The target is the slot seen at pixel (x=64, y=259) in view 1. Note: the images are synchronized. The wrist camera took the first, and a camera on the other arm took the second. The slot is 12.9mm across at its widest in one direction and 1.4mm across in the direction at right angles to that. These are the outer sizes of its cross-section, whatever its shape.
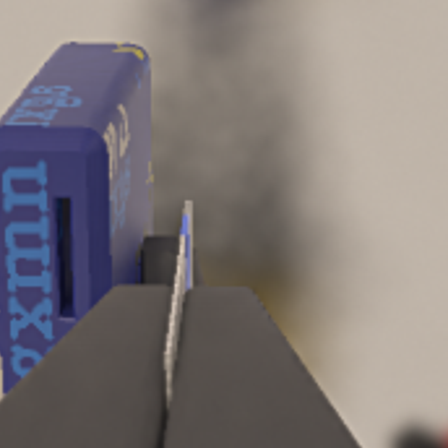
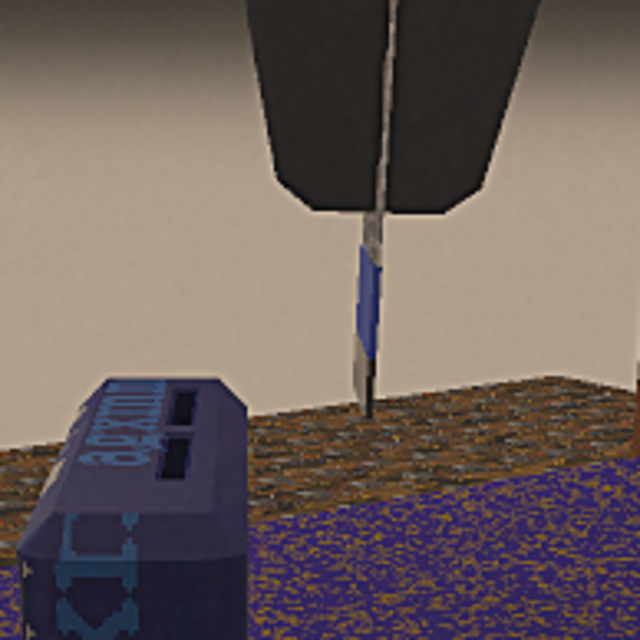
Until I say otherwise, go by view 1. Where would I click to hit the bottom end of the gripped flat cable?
(188, 257)
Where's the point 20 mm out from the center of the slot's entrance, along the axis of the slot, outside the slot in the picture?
(27, 340)
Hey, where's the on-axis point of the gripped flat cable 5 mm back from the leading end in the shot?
(186, 276)
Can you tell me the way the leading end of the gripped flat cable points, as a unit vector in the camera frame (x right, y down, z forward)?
[0.01, -0.36, 0.93]
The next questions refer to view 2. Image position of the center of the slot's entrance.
(183, 405)
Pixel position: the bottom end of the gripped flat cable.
(362, 400)
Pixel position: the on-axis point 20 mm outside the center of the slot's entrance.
(179, 103)
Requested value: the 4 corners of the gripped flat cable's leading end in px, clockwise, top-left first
(352, 383), (360, 383), (372, 418), (364, 418)
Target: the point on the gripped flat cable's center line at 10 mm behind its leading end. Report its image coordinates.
(370, 254)
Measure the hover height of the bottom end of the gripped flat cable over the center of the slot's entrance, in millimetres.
0 mm
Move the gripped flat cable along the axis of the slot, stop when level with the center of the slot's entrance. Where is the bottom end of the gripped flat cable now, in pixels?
(362, 403)
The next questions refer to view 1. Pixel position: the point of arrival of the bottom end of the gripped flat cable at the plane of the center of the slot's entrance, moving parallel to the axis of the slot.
(189, 256)
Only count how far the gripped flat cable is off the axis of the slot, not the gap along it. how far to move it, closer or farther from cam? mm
farther, 5 mm
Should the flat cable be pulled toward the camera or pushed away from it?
pushed
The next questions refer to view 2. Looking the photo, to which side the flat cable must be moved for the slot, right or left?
Left
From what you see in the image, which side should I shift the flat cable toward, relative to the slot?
The left
